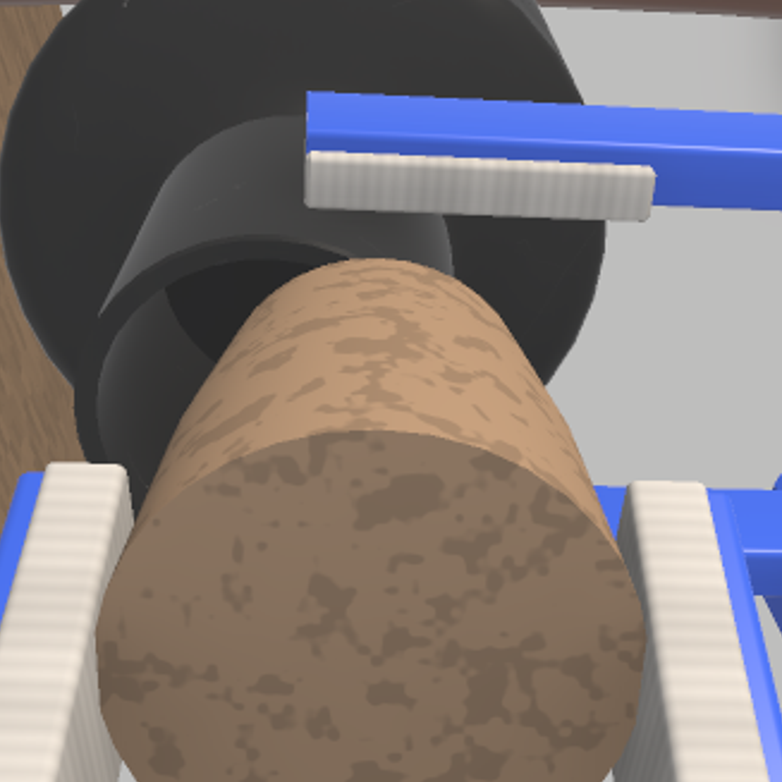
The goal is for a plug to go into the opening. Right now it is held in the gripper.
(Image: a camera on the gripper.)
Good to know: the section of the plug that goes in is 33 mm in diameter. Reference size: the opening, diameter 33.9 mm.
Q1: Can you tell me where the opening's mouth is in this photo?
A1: (270, 420)
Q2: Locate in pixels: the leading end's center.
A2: (375, 404)
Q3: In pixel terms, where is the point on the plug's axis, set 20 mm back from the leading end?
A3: (373, 515)
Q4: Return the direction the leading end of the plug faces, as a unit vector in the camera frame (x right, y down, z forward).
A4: [-0.02, -0.42, 0.91]
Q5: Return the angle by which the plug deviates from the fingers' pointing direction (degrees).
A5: 17
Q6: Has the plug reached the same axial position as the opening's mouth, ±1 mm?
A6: no
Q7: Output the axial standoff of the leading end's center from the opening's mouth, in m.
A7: 0.0090
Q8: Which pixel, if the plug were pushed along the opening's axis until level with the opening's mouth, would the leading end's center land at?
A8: (376, 361)
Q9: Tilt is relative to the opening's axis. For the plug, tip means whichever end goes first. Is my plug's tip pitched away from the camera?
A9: Yes.
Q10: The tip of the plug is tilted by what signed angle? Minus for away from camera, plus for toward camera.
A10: -2°
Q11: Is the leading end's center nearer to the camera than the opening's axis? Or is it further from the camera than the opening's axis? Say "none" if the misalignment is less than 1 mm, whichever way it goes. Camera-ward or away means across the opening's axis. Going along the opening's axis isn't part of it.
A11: nearer
